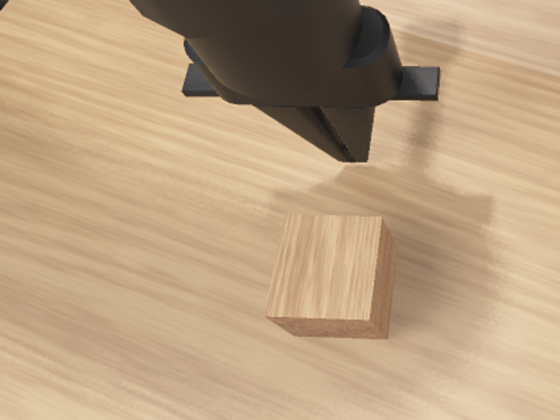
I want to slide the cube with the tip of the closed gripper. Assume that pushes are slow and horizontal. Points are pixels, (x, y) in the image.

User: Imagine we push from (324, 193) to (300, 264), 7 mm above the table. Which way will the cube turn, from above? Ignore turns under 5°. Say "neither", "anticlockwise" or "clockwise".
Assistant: anticlockwise
